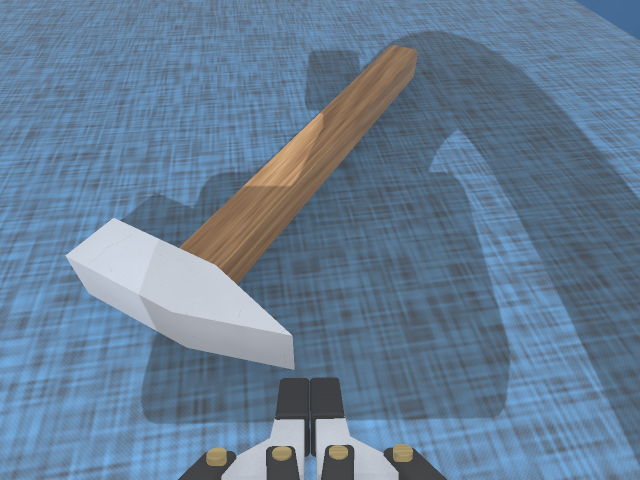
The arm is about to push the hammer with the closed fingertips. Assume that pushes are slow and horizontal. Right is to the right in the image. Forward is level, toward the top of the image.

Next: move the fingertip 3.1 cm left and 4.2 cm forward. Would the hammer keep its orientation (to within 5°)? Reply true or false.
false

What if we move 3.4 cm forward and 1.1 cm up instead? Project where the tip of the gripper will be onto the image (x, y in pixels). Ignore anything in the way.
(311, 292)

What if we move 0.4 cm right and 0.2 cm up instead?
(322, 393)

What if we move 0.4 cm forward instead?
(310, 384)

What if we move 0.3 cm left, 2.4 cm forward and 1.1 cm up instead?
(303, 315)
